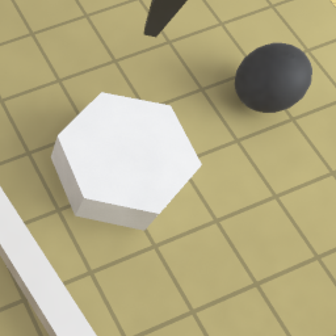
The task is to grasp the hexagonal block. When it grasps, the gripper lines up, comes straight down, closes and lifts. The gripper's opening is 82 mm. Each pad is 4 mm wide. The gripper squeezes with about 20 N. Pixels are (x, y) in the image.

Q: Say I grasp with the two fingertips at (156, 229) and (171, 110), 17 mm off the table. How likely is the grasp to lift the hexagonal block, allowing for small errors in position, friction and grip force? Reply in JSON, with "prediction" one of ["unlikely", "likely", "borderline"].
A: {"prediction": "unlikely"}
